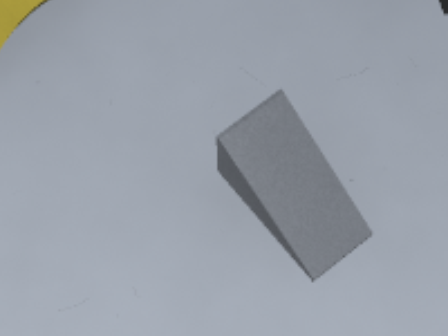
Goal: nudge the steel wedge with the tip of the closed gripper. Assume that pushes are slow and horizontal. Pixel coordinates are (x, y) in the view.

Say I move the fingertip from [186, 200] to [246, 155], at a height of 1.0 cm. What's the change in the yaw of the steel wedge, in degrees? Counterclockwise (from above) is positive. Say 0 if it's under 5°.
-32

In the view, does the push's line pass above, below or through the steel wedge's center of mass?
Above it

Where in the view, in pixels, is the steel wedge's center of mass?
[282, 176]

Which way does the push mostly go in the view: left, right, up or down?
right
